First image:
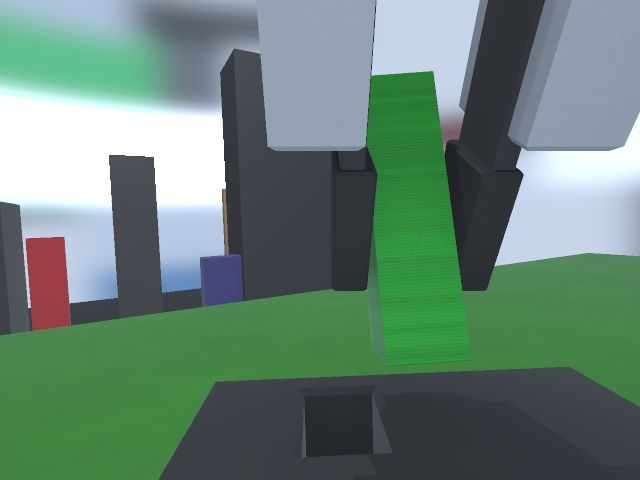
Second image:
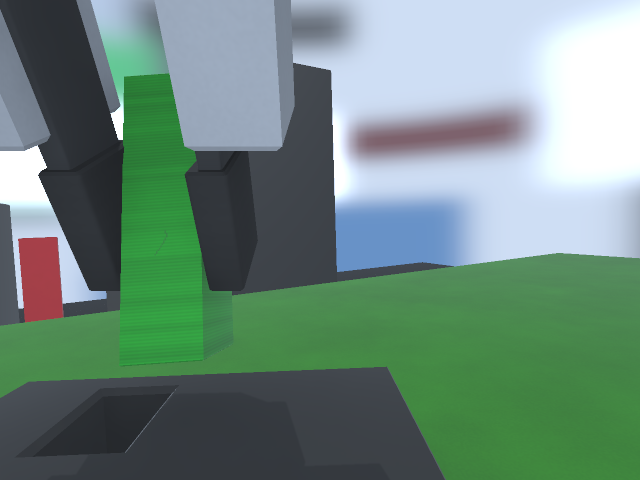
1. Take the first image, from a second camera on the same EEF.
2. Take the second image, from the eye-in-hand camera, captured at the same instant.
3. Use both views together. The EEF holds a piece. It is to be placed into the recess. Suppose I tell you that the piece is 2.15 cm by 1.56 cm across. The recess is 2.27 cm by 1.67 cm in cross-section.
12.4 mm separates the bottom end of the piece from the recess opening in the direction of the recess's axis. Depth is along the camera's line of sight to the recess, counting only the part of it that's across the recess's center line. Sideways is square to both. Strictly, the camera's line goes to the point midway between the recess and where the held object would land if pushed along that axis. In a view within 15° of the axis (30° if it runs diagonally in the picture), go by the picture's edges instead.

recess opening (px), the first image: x=342, y=415
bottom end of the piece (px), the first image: x=414, y=354
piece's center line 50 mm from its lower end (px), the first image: x=390, y=135
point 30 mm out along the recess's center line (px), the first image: x=338, y=275
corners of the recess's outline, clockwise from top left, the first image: x=303, y=390, x=371, y=387, x=393, y=447, x=301, y=452
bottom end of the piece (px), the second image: x=184, y=354
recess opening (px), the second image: x=110, y=415
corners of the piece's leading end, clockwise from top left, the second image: x=119, y=366, x=170, y=348, x=233, y=344, x=203, y=360
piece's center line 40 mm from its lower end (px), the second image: x=182, y=175
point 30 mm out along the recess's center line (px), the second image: x=101, y=275
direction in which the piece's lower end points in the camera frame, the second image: [0.07, 0.99, -0.15]
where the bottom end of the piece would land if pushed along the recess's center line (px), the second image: x=187, y=410
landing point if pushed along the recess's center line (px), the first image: x=415, y=410
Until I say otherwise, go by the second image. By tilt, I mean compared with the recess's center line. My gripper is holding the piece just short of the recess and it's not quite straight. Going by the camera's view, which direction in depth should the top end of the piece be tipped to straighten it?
Toward the camera
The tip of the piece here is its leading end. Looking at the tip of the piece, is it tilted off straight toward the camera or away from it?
Toward
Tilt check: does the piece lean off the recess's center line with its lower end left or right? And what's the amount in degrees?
left, 4 degrees
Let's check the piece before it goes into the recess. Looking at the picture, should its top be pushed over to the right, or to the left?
Left
